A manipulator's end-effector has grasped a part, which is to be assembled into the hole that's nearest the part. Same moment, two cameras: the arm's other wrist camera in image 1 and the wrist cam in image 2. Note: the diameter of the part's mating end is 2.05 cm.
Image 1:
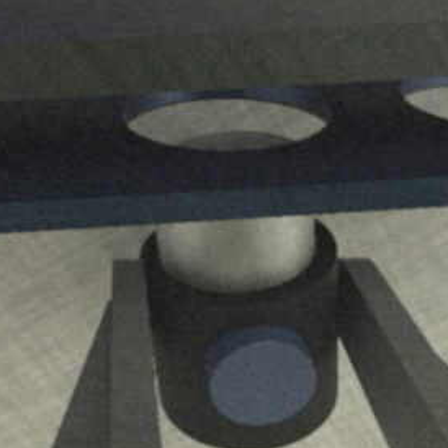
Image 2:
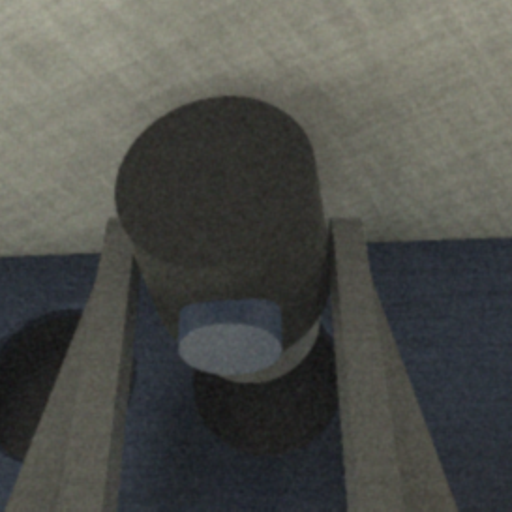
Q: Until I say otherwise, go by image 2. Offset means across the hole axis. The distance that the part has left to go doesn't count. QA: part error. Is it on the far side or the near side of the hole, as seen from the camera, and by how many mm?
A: Far side, 5.6 mm
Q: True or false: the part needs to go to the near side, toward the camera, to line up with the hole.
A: True
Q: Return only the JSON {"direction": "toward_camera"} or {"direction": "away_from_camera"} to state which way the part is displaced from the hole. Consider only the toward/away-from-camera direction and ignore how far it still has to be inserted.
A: {"direction": "away_from_camera"}
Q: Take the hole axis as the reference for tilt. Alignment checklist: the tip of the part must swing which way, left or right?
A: left
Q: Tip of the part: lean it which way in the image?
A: Left
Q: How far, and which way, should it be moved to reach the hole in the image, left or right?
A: 0.9 mm right
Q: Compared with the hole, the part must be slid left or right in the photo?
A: Right
